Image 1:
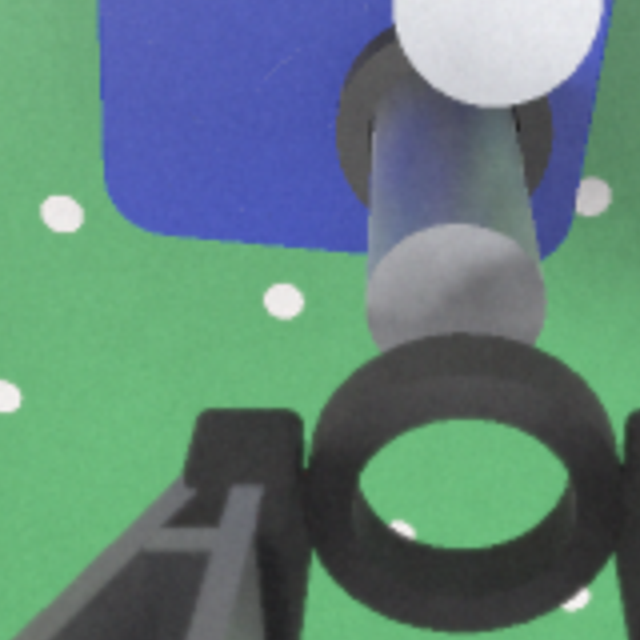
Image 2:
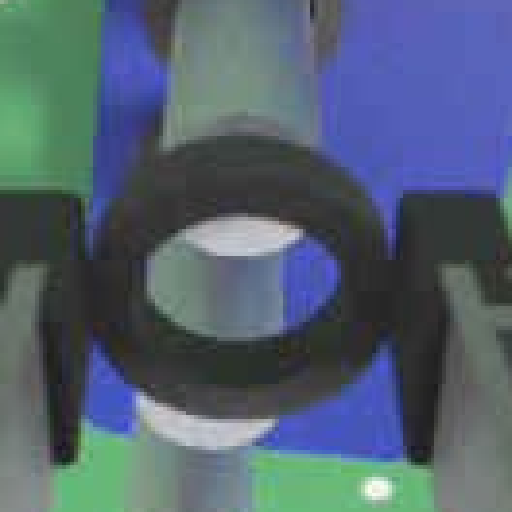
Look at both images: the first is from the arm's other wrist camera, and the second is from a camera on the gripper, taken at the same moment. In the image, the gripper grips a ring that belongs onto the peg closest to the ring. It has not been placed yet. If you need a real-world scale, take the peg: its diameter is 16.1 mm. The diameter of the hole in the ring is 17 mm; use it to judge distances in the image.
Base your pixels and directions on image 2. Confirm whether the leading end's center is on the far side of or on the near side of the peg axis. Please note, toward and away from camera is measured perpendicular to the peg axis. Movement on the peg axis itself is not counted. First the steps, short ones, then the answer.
Image 2: leading end at (239, 260), peg at (240, 188)
Image 1: leading end at (463, 465), peg at (456, 308)
Let g be the gap along the axis, d the offset away from image 2's camera, and s the offset to the right in image 2
s ≈ 0.0 mm
In image 2 it looks 5.9 mm out along the axis: 0.54 g + 0.84 d = 5.9
In image 1 it looks 12.4 mm out along the axis: 0.48 g - 0.88 d - 0.06 s = 12.4
Solving: g = 17.8 mm, d = -4.4 mm
Answer: near side
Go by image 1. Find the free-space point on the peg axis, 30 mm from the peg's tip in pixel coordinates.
(469, 514)
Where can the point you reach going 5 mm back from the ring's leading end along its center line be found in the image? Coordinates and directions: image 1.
(464, 502)
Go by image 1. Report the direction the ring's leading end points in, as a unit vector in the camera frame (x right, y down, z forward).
[0.00, -0.59, 0.81]
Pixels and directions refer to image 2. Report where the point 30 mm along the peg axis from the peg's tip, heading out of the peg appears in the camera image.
(237, 398)
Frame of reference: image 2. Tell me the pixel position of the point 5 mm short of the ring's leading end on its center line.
(240, 296)
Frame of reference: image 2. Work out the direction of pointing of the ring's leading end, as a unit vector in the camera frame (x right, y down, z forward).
[0.00, -0.59, 0.81]
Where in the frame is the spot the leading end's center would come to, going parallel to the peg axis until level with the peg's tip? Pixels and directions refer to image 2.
(241, 149)
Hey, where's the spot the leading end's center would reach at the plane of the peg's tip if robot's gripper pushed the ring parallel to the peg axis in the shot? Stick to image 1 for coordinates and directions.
(455, 351)
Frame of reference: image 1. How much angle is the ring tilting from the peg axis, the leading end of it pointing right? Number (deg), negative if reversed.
1
